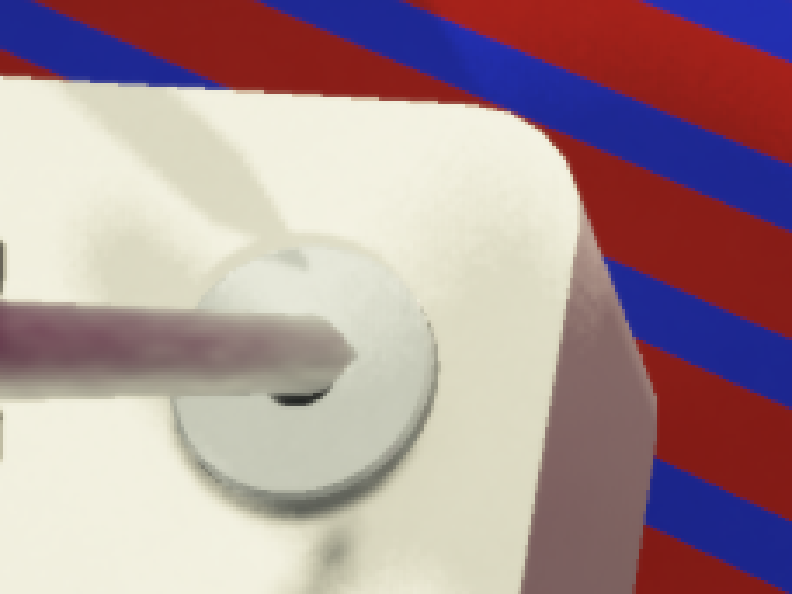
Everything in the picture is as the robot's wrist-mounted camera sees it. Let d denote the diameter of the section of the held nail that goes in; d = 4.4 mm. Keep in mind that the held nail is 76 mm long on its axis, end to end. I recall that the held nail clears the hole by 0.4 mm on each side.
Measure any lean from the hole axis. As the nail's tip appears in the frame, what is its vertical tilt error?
Tip tilted up
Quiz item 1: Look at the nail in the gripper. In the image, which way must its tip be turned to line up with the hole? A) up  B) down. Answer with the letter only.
B
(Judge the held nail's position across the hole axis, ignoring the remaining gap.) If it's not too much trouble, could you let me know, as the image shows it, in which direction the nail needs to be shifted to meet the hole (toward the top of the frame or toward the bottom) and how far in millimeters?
Toward the top of the frame, 3 mm
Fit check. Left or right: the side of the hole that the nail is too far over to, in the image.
Right
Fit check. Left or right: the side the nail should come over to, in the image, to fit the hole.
Left
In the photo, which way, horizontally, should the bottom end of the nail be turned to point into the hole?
Left
